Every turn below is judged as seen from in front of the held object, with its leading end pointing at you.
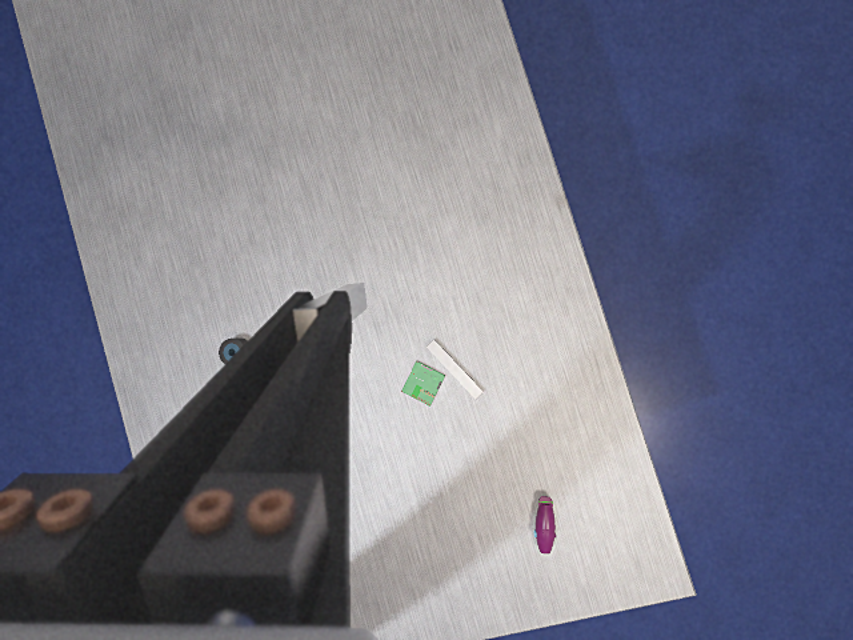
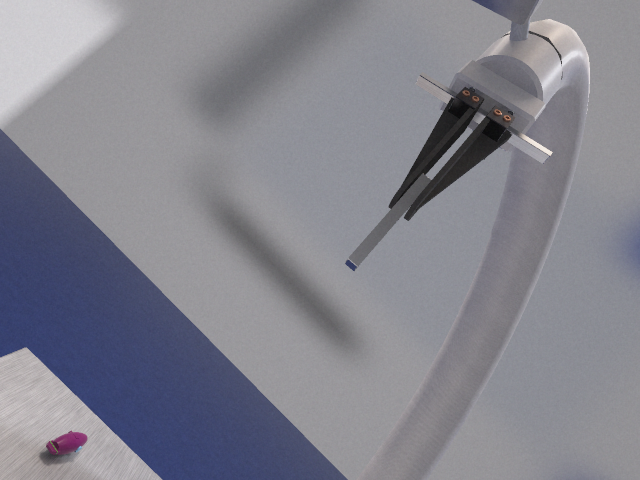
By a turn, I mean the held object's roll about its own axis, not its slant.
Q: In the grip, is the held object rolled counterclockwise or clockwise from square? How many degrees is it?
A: clockwise, 5.5°
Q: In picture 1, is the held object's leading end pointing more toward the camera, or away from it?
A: away
